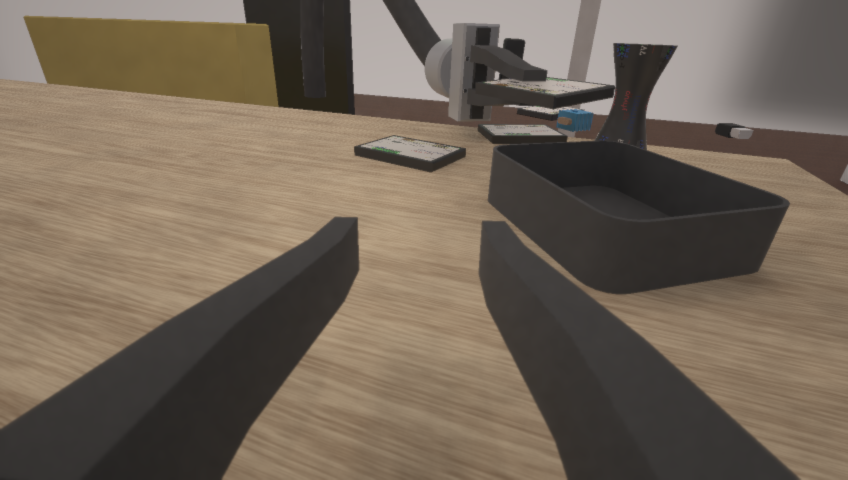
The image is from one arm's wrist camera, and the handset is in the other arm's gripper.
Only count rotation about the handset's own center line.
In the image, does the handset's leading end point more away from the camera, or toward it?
Toward

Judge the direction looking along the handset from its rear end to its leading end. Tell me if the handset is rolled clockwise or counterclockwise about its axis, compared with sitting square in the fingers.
Clockwise
